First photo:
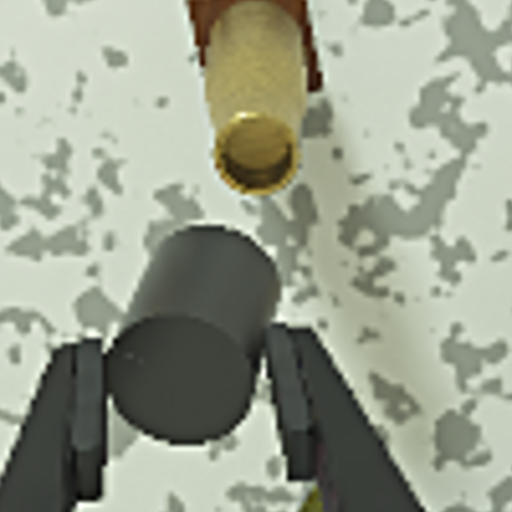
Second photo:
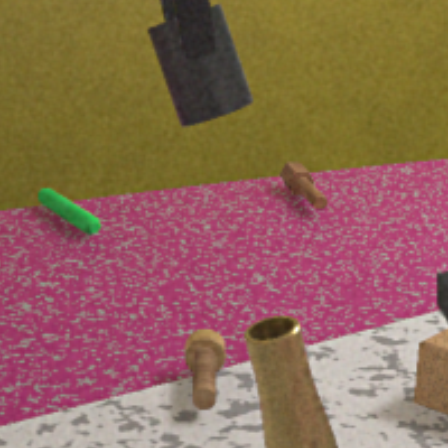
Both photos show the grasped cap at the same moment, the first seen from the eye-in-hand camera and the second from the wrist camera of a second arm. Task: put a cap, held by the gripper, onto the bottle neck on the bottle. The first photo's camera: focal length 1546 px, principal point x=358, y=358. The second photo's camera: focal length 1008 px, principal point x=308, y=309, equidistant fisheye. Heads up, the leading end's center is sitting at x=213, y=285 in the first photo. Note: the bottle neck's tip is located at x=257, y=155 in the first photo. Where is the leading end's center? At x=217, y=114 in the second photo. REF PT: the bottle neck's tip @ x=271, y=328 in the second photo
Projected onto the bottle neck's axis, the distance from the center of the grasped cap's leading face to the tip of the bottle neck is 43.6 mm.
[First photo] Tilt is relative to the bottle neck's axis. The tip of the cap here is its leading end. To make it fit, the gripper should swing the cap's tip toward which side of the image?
Left
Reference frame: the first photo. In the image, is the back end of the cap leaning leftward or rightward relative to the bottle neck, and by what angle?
Leftward, 8.2°
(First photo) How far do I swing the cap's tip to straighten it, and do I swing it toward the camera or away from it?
5.2°, away from the camera
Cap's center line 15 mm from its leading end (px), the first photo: x=187, y=357
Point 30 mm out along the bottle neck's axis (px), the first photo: x=258, y=238
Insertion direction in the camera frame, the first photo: [-0.06, -0.43, 0.90]
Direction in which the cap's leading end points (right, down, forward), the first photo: [0.09, -0.50, 0.86]
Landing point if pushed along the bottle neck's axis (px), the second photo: x=267, y=319
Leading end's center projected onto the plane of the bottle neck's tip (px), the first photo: x=220, y=155
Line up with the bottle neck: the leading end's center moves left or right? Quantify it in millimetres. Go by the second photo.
Right, 0.3 mm
